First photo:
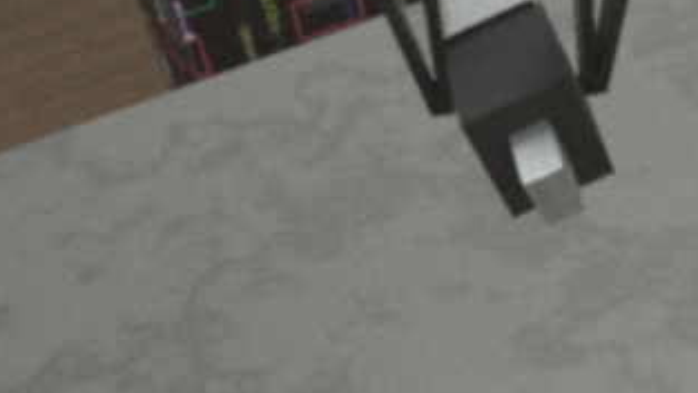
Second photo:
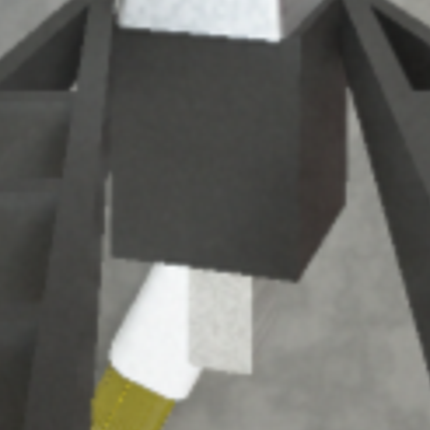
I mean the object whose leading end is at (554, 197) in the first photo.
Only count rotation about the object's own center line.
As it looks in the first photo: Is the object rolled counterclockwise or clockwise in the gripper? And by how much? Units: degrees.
counterclockwise, 19 degrees

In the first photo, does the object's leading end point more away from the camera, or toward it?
toward

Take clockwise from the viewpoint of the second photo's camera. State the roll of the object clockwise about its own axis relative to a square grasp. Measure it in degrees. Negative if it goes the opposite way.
19

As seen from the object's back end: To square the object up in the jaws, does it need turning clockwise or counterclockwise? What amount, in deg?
counterclockwise, 19 degrees

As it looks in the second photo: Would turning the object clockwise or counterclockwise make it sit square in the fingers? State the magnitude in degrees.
counterclockwise, 19 degrees

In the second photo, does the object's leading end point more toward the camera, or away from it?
away
